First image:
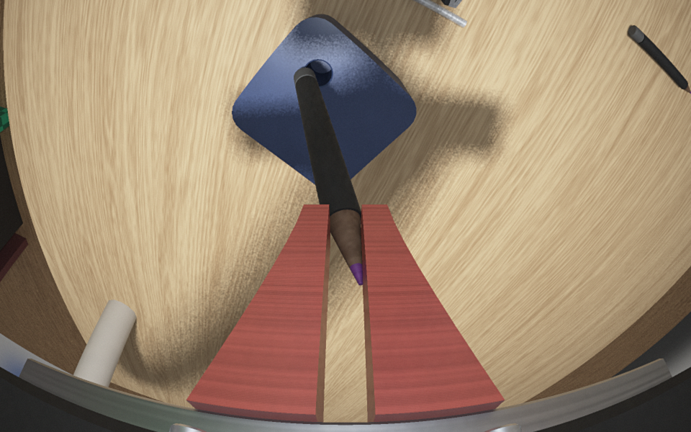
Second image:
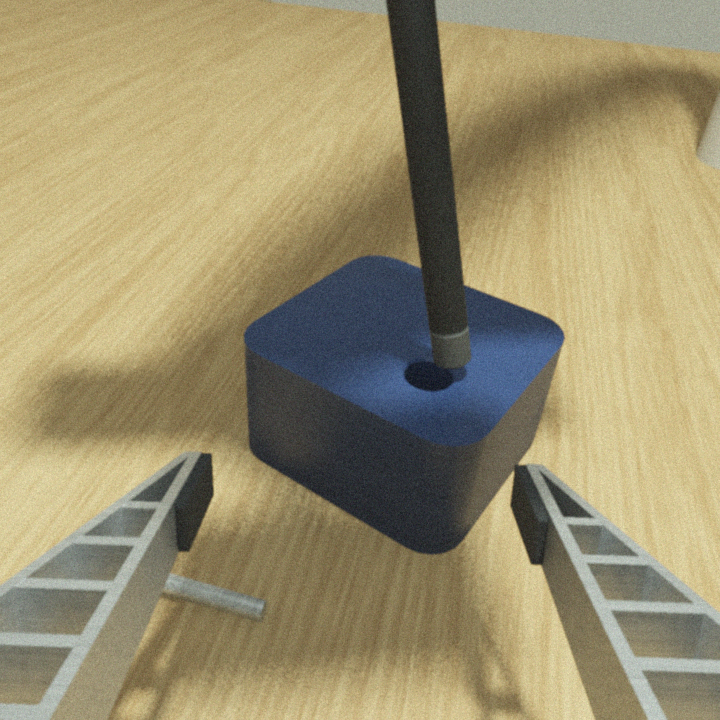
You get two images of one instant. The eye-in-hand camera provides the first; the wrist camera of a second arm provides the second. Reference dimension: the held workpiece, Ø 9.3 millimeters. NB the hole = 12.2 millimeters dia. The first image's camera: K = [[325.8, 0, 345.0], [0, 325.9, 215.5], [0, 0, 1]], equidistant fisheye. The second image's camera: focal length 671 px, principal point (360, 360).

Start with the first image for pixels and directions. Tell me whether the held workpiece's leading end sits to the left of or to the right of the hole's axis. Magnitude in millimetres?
5.7 mm left
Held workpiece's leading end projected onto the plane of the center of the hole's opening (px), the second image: (450, 372)
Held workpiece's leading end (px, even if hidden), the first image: (304, 76)
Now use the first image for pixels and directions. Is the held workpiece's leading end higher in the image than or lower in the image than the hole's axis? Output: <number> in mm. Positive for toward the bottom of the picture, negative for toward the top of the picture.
0.3
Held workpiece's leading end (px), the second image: (452, 362)
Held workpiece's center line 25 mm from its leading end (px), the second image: (441, 267)
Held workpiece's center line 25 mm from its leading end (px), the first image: (311, 102)
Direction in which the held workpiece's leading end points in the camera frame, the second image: [0.17, 0.87, 0.47]
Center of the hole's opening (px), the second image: (428, 374)
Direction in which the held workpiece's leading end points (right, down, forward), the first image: [-0.21, -0.73, 0.65]
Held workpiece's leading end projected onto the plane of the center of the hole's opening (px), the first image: (305, 74)
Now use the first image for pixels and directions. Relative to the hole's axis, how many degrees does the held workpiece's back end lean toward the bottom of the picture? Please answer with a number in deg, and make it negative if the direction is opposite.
10
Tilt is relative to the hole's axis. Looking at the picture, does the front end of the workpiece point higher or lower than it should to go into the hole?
higher
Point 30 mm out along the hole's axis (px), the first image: (311, 92)
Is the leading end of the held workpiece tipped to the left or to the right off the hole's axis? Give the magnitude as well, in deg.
12° left
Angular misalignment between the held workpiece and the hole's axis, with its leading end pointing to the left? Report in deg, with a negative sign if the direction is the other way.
12
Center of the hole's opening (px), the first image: (317, 73)
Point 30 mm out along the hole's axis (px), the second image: (445, 266)
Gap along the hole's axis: 3.2 mm
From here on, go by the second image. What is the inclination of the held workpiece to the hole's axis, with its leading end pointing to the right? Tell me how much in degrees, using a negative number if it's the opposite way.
15
